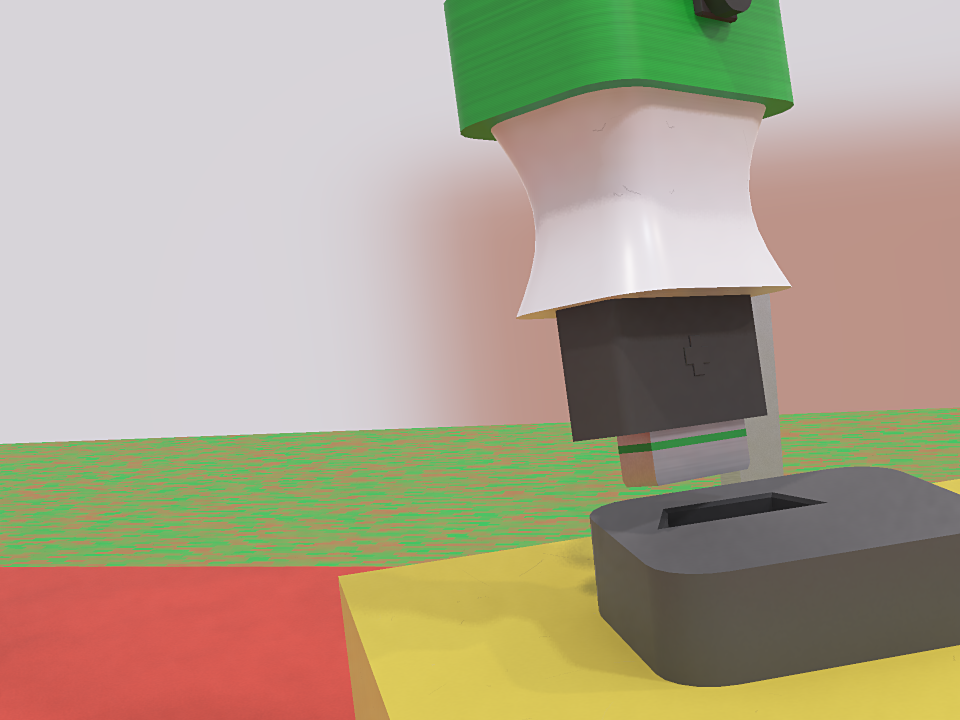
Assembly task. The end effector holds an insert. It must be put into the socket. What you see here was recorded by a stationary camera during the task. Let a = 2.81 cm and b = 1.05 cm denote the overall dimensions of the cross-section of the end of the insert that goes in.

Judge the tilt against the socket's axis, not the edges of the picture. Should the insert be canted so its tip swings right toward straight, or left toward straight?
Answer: Left

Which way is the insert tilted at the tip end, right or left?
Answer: Right

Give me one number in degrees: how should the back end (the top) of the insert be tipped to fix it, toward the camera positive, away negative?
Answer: +11°

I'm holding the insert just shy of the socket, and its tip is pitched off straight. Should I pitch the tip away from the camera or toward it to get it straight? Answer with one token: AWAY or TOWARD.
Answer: AWAY

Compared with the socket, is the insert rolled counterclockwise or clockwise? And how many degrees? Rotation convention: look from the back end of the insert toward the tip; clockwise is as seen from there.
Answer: counterclockwise, 36 degrees

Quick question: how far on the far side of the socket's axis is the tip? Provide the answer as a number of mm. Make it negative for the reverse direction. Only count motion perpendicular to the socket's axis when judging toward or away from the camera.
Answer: -2.8

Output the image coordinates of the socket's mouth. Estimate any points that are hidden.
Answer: [730, 508]

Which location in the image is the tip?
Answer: [681, 479]

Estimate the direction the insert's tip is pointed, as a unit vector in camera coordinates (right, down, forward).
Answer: [0.13, 0.99, -0.06]

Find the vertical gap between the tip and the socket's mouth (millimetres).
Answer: 6.5 mm

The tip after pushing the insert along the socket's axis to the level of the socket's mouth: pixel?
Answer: [684, 515]

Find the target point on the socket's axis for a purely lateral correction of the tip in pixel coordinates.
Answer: [727, 472]

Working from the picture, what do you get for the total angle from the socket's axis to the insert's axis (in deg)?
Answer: 11 degrees
